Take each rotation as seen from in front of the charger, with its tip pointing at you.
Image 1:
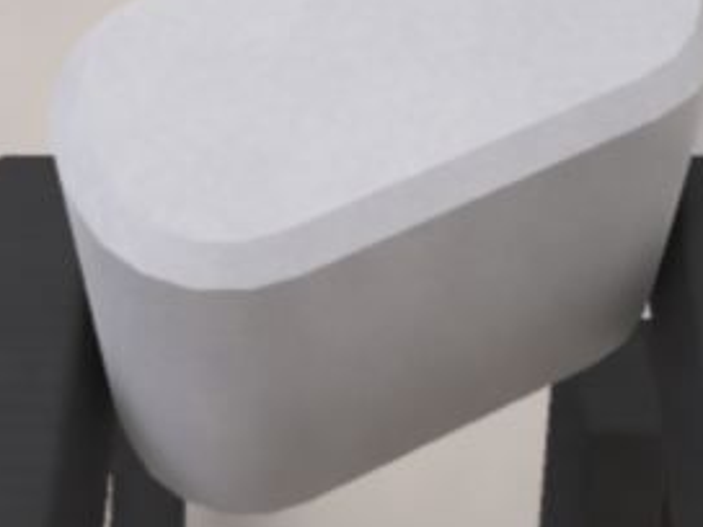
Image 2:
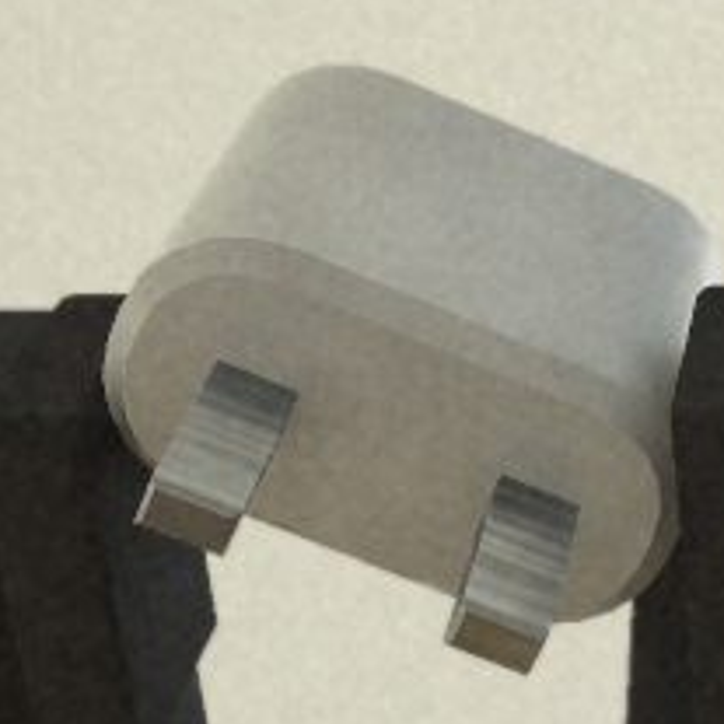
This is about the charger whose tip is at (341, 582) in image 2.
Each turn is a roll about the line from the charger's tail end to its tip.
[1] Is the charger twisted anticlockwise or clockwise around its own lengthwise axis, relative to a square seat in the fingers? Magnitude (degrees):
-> 27 deg clockwise

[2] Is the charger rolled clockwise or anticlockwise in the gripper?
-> clockwise
